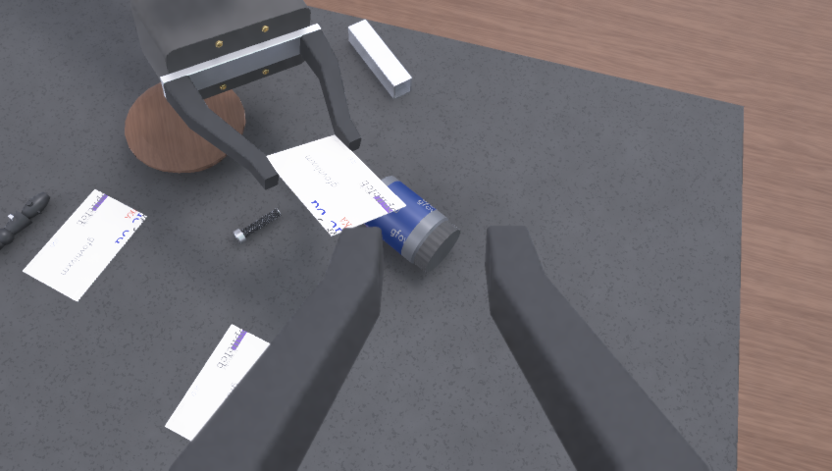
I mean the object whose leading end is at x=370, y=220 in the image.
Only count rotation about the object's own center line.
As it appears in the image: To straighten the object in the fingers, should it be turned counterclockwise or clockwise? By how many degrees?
7° counterclockwise

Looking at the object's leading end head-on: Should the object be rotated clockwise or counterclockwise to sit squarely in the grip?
counterclockwise

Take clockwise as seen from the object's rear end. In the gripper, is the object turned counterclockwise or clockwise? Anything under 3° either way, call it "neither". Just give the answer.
counterclockwise

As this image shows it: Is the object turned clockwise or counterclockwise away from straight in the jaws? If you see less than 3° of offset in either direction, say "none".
clockwise
